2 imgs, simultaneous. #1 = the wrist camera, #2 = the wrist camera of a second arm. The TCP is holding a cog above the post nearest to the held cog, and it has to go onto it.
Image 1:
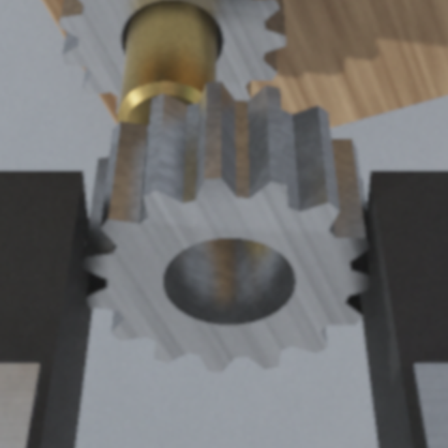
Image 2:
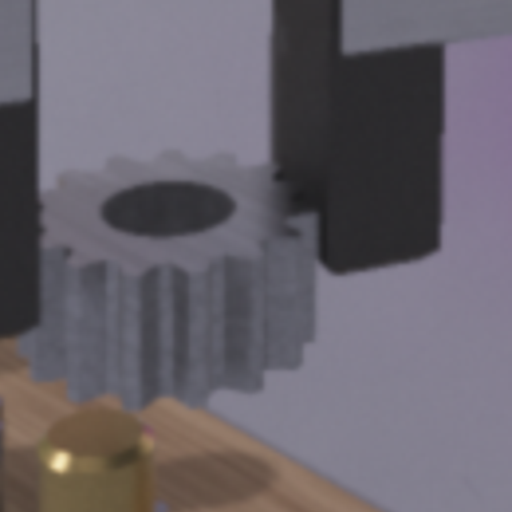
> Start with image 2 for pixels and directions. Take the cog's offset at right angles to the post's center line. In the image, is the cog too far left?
No
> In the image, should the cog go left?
Yes
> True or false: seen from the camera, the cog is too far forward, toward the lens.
False
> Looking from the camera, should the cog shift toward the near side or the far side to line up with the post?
Near side
